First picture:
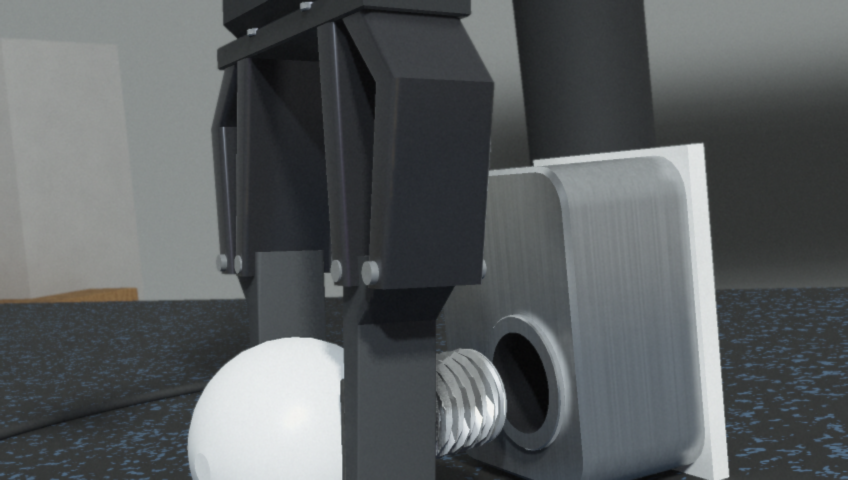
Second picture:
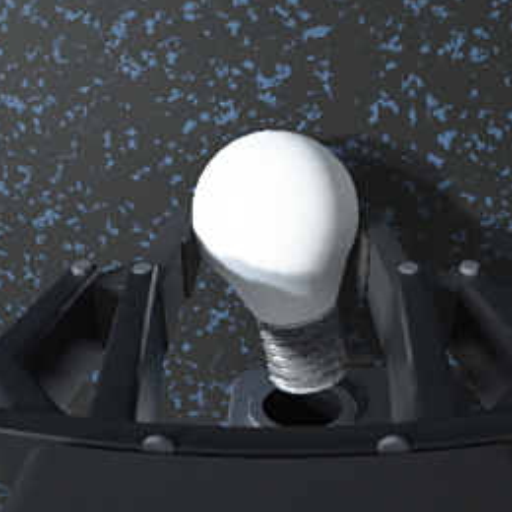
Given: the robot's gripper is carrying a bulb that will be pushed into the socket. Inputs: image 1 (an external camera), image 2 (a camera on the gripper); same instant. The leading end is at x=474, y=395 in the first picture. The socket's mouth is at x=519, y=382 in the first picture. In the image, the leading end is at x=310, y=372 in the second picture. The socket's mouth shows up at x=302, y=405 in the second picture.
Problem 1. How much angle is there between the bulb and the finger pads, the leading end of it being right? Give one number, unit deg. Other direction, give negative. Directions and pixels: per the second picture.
12

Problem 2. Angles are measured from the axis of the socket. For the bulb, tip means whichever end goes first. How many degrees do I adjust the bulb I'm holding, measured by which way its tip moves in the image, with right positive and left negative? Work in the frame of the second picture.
-12°

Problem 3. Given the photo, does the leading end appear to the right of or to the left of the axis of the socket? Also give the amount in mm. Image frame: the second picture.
right, 2 mm

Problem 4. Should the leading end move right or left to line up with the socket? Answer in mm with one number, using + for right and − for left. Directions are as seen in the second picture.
-2

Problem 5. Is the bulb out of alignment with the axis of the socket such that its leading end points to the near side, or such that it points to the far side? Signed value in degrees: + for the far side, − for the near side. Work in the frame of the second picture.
1

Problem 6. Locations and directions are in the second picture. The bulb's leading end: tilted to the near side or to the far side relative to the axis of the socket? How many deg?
far side, 1°

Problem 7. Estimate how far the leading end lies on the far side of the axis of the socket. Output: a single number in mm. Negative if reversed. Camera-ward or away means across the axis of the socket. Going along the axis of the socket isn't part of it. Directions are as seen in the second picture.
2

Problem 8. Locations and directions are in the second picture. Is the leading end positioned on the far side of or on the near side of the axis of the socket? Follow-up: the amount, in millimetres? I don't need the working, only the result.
far side, 2 mm
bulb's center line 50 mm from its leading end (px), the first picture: x=317, y=438
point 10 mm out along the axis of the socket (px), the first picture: x=487, y=389
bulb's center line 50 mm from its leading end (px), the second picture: x=279, y=232
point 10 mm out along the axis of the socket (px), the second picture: x=303, y=381
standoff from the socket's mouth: 13 mm
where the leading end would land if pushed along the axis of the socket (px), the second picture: x=309, y=402
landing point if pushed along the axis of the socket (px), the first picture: x=515, y=387
